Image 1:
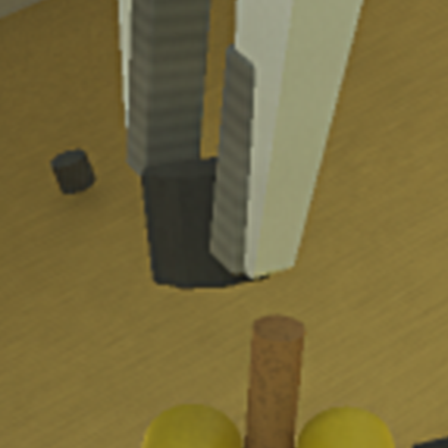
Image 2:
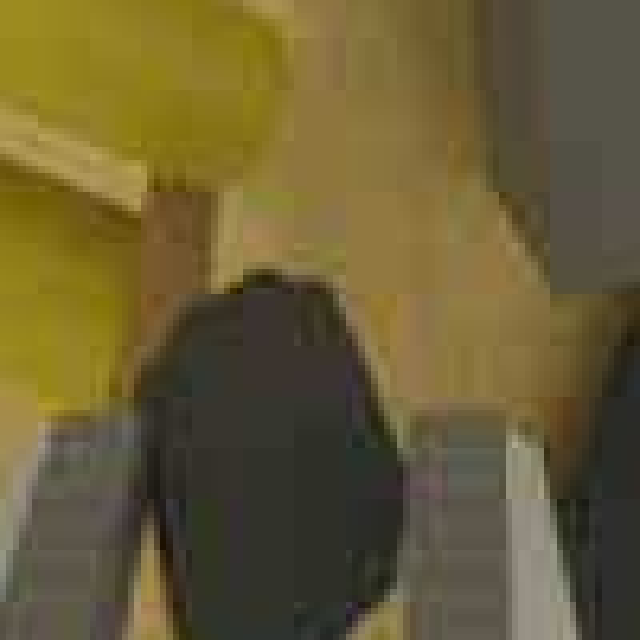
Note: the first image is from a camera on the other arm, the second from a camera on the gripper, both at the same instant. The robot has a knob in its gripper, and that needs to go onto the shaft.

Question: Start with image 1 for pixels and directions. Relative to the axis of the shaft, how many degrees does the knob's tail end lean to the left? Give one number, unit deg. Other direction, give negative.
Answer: 8
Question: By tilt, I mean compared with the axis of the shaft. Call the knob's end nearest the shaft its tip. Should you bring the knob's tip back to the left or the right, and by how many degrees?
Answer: The left, 8°
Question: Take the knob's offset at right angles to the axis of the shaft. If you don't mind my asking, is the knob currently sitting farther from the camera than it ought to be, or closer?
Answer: farther
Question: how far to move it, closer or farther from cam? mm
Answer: closer, 3 mm
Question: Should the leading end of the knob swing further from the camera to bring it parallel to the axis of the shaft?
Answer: yes
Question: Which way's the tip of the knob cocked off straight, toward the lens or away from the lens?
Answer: Toward
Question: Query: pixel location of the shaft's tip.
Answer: x=278, y=328
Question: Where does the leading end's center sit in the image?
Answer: x=215, y=273
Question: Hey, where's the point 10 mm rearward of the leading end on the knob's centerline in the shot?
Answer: x=208, y=194
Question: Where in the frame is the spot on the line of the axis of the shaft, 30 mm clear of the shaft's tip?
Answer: x=297, y=100
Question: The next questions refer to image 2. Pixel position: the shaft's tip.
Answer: x=154, y=397
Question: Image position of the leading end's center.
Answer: x=245, y=379
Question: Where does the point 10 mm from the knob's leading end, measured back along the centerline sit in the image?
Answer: x=281, y=502
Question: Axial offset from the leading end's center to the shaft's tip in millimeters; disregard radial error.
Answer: 5 mm
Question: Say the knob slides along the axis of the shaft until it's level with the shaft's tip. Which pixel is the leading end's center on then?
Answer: x=249, y=318
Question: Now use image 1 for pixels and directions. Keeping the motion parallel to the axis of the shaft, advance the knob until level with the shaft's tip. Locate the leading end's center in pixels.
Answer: x=213, y=311
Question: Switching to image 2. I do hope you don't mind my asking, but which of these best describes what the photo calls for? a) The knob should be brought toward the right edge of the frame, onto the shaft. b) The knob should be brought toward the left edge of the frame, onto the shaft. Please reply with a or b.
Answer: b
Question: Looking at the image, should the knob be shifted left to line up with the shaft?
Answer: Yes
